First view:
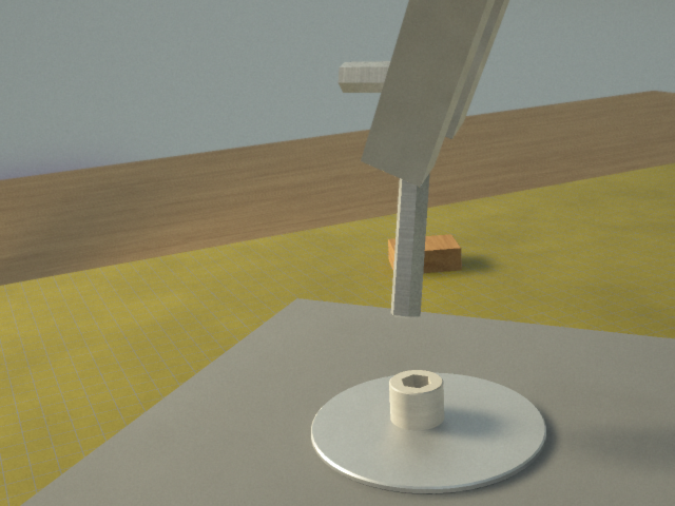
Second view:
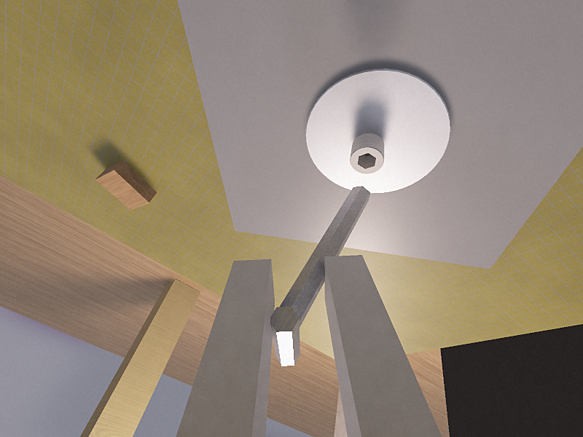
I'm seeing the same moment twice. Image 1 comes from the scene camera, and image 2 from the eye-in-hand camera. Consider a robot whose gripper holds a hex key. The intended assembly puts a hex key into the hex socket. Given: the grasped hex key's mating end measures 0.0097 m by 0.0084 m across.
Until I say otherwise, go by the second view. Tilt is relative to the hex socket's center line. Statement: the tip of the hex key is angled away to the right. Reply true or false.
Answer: true

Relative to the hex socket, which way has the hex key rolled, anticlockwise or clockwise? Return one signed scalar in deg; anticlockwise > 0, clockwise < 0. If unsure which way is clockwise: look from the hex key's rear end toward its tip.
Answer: 0

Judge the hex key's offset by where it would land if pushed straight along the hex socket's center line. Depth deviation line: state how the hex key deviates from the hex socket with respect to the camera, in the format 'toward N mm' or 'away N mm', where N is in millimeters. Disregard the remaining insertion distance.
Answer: away 3.1 mm

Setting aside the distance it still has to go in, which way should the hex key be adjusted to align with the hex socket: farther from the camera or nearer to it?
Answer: Nearer

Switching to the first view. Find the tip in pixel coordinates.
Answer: [405, 316]

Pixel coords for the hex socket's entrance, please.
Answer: [416, 381]

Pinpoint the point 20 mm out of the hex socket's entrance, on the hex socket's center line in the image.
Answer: [414, 321]

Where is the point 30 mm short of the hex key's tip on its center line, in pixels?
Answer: [411, 219]

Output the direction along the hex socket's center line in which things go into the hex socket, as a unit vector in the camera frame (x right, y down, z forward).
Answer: [0.06, 0.95, 0.30]

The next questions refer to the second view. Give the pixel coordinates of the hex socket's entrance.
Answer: [366, 161]

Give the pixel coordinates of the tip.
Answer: [361, 192]

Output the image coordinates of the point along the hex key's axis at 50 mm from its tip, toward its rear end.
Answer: [315, 272]

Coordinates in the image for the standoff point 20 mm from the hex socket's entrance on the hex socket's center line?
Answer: [364, 186]

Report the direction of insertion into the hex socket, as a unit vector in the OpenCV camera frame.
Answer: [0.21, -0.71, 0.67]

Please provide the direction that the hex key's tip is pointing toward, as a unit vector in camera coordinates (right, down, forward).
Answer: [0.48, -0.65, 0.59]

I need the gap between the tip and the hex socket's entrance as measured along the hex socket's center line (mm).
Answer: 21.0 mm

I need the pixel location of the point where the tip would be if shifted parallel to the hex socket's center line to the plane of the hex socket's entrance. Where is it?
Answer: [364, 166]

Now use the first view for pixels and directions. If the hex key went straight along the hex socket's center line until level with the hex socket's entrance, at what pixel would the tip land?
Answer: [407, 378]

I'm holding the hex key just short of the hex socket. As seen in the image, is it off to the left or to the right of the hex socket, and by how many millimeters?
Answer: To the left, 2.6 mm

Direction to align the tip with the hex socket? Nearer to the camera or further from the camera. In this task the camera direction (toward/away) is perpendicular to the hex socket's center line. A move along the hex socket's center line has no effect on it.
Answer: Nearer
